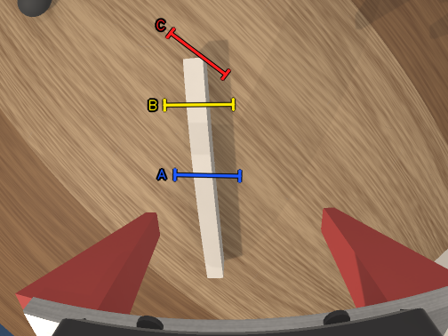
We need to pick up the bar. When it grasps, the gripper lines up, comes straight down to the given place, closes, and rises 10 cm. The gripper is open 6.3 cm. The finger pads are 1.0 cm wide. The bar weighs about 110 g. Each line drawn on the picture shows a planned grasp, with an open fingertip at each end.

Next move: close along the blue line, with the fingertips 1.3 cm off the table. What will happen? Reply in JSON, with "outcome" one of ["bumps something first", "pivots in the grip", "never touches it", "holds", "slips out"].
{"outcome": "holds"}
